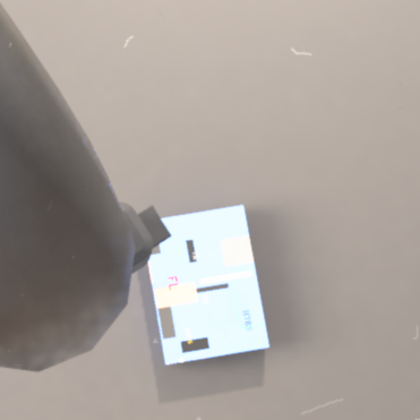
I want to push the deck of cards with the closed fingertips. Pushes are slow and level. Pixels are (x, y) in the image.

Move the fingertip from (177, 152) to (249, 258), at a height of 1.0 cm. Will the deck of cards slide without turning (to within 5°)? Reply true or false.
false
